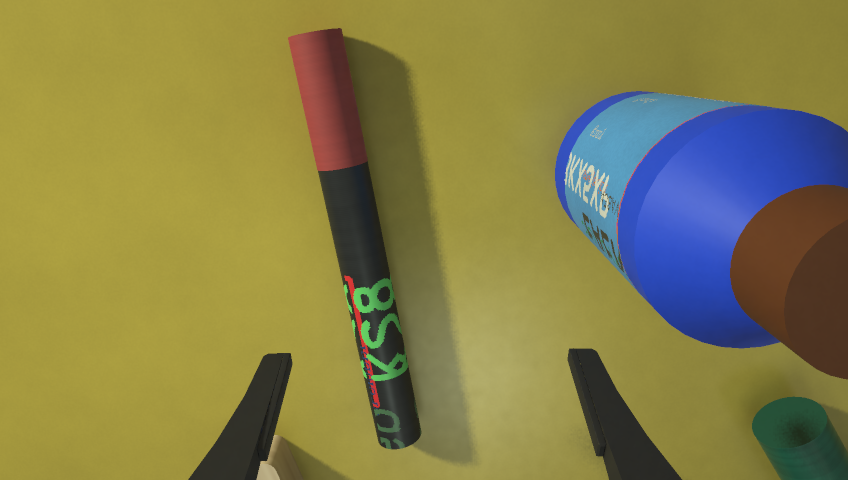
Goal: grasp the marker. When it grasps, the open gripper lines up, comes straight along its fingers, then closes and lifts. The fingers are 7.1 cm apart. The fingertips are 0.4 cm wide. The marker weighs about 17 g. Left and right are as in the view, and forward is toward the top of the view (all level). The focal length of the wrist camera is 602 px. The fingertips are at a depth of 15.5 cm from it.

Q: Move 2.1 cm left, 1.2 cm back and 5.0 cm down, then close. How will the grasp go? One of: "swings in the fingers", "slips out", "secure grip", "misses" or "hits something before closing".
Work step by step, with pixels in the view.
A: Open fingertips: (262, 321) and (469, 318)
Their height above the table: 0.7 cm
Way in: clear.
The fingers overlap it by 1.0 cm from their tips.
Width at the pads: 1.5 cm
Once gripped, the pads press on it about 5° from head-on.
Weight: about 17 g
Center of mass: (361, 253)
The pads can hold that.
Answer: secure grip

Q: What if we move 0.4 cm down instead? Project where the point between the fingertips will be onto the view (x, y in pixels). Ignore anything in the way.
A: (429, 348)

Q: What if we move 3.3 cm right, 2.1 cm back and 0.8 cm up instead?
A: (559, 442)

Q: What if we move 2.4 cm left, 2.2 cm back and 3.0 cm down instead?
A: (352, 375)

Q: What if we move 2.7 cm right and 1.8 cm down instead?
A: (521, 325)
